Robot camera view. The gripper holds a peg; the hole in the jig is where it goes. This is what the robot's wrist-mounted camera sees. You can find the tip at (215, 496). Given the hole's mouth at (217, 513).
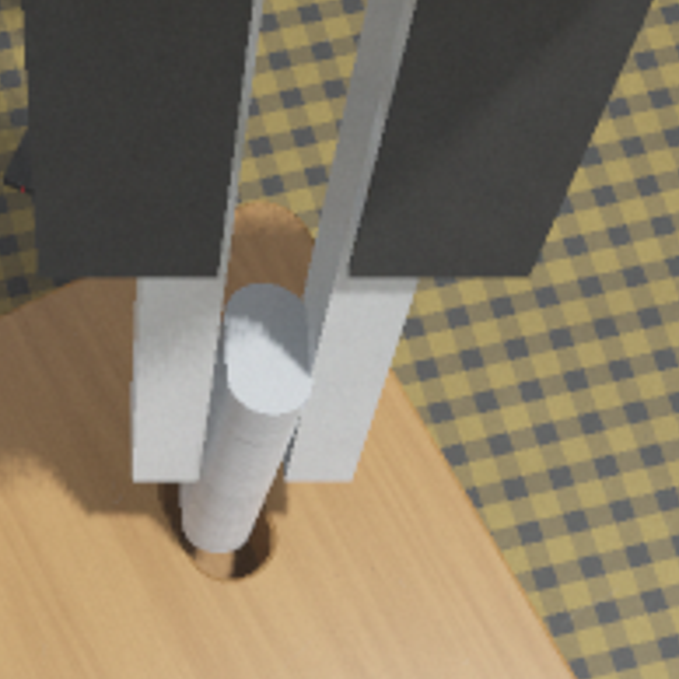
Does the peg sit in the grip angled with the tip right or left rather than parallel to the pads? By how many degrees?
Left, 4°

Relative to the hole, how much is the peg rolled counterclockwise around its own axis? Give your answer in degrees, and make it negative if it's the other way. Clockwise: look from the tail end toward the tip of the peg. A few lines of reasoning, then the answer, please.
Across its tip, its midline runs from (180, 495) to (249, 497)
Matched to the hole, that would run from (184, 509) to (245, 483)
So it's rolled about 27° clockwise
Answer: -27

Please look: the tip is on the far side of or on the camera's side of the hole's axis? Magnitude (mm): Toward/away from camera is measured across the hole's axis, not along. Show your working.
Tip at (215, 496), hole at (217, 513)
Gap along the axis ≈ 3.8 mm
Pushed straight in, it lands at (213, 505)
Its miss has a component of 7.2 px away from the camera
Scale that way ≈ 6.33 px/mm
Offset = 7.2 / 6.33 = 1.1 mm
Answer: Far side, 1.1 mm

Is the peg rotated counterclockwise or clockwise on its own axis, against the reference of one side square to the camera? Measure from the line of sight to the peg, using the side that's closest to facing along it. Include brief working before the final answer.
Across its tip, its midline runs from (180, 495) to (249, 497)
Square to the camera, that would run from (182, 485) to (248, 508)
So it's rolled about 20° counterclockwise
Answer: Counterclockwise

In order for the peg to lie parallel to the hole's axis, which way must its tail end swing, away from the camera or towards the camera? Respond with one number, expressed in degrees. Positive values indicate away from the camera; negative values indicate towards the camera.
-8

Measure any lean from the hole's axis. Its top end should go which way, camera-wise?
Toward the camera.

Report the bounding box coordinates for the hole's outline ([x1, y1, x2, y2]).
[162, 451, 272, 577]

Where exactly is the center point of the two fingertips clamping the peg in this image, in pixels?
(239, 444)

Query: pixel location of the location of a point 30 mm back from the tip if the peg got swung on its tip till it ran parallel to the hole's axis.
(236, 413)
